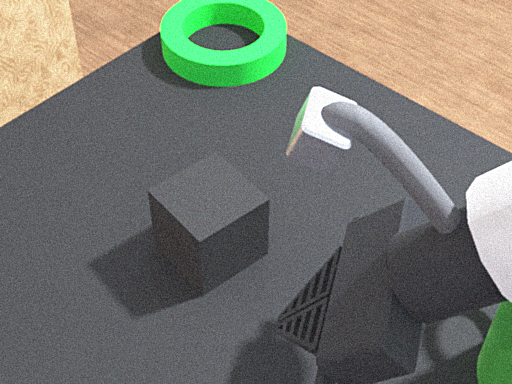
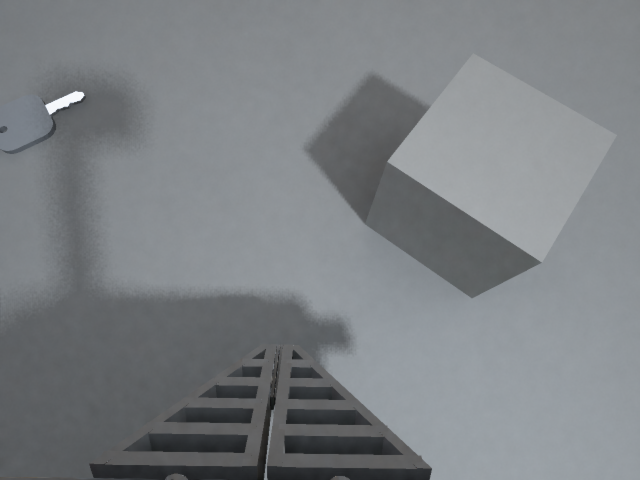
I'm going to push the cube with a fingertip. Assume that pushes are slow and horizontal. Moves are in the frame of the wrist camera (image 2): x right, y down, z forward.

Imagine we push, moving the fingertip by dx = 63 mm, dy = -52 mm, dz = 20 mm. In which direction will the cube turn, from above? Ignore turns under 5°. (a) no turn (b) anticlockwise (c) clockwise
a

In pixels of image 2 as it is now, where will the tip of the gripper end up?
(448, 202)

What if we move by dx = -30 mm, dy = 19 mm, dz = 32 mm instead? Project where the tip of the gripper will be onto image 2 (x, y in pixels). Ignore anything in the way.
(216, 375)

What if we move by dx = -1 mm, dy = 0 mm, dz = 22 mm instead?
(284, 336)

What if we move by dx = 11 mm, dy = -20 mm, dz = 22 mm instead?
(313, 284)

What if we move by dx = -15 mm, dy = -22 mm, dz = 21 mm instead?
(247, 279)

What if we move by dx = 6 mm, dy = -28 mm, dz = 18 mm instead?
(300, 265)
